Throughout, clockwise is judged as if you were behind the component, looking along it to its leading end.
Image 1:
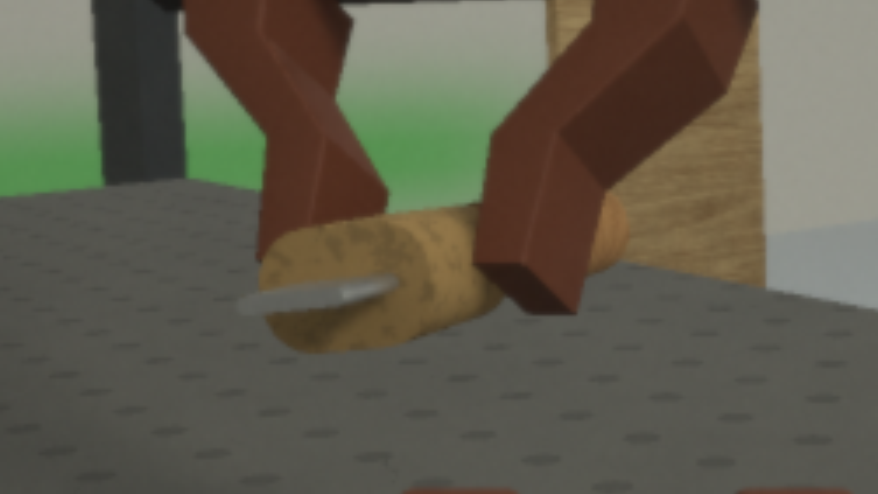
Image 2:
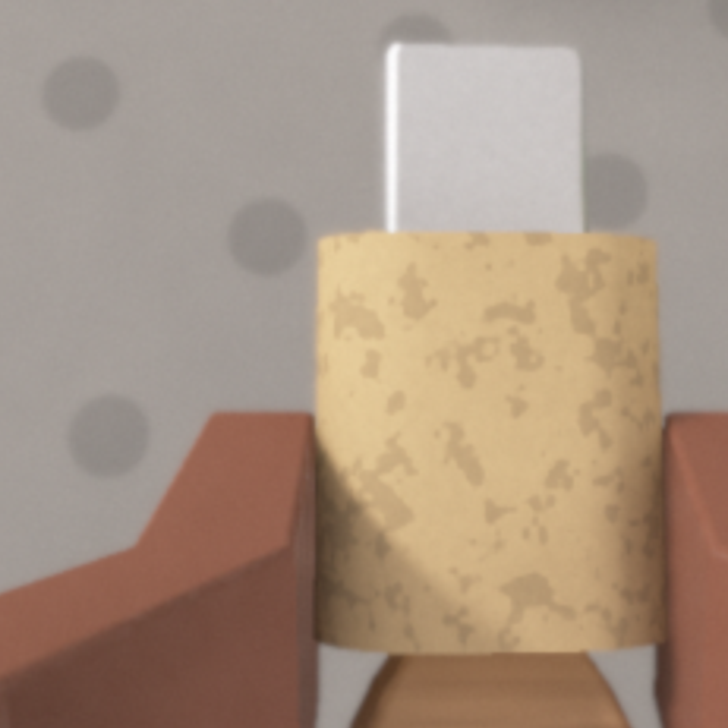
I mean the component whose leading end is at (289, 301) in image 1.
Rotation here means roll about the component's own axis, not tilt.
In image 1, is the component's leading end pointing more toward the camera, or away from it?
Toward

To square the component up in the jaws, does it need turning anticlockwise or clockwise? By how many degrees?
Anticlockwise, 7°
